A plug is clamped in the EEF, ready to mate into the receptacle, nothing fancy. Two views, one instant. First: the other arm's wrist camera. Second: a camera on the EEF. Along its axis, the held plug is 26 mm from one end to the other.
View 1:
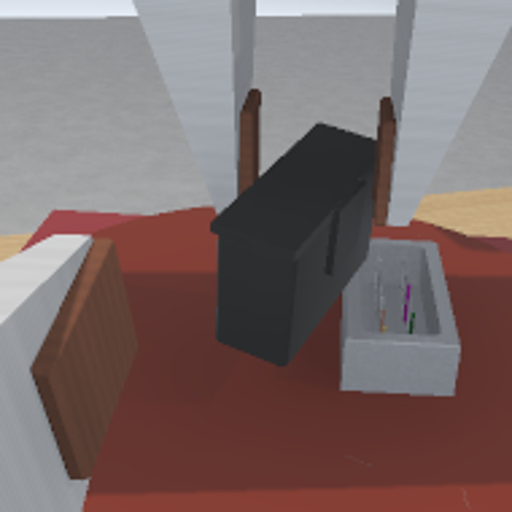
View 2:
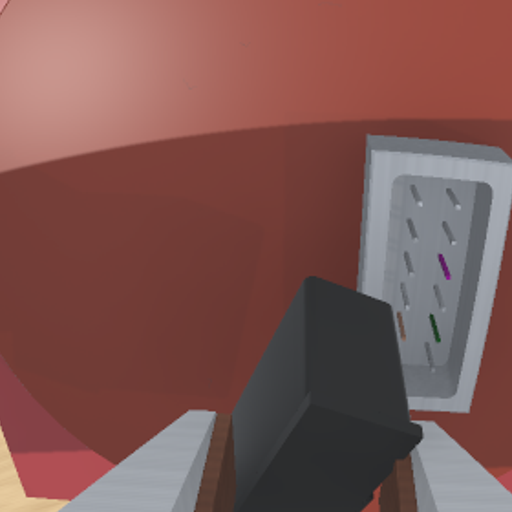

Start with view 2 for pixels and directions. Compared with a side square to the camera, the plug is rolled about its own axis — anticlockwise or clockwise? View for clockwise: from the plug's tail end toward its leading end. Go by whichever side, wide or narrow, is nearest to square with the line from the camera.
clockwise
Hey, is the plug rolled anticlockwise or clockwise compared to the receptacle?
clockwise
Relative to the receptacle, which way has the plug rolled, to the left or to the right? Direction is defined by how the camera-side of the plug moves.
right
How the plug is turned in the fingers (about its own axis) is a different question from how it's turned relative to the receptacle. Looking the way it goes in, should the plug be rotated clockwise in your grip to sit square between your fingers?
No
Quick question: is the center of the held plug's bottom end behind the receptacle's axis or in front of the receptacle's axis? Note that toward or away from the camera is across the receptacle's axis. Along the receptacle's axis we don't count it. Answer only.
behind
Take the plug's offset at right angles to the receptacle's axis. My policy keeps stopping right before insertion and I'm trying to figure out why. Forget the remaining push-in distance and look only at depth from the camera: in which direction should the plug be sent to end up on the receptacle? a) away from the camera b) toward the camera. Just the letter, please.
b
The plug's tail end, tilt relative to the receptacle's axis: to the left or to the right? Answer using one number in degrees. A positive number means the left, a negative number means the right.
-1
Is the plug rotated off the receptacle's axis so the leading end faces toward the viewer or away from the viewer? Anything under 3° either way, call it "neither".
toward
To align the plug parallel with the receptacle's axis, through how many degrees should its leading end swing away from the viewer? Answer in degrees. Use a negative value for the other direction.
11
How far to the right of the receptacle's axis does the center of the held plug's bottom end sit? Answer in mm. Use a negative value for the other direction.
-22
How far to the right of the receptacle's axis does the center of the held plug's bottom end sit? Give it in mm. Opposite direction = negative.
-22
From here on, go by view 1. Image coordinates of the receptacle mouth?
(396, 284)
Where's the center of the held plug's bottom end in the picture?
(297, 294)
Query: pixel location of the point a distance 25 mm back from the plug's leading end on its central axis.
(308, 184)
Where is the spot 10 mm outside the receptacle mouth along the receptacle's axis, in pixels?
(401, 241)
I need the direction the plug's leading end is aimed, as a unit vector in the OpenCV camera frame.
[-0.11, 0.78, 0.62]
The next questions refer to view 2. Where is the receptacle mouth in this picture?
(429, 296)
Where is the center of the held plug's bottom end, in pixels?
(299, 374)
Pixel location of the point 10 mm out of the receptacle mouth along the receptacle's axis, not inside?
(438, 328)
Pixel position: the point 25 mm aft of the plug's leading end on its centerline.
(298, 501)
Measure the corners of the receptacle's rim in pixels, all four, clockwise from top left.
(392, 173), (494, 183), (455, 399), (371, 394)
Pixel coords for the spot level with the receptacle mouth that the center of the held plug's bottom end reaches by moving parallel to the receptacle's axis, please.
(300, 362)
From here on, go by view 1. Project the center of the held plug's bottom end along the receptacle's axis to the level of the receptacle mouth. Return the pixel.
(296, 311)
